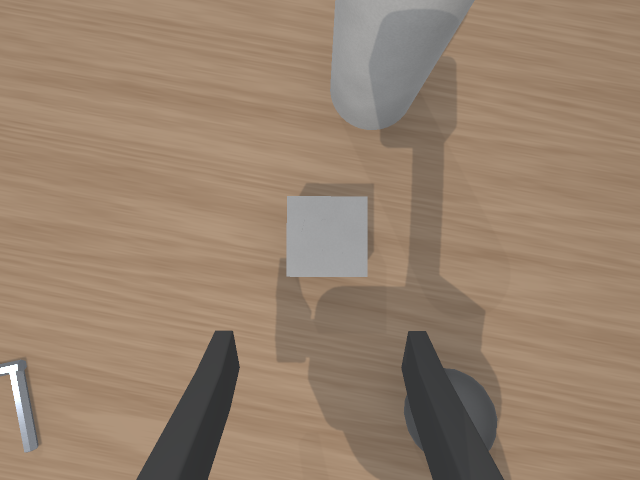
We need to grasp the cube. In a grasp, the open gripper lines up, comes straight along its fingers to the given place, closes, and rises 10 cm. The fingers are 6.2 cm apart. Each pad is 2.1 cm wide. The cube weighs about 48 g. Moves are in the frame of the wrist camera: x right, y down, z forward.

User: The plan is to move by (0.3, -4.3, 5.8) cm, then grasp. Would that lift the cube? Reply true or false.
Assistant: true

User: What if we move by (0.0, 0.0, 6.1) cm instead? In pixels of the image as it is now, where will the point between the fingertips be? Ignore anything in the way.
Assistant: (320, 315)

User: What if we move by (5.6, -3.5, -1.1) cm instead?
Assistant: (486, 258)
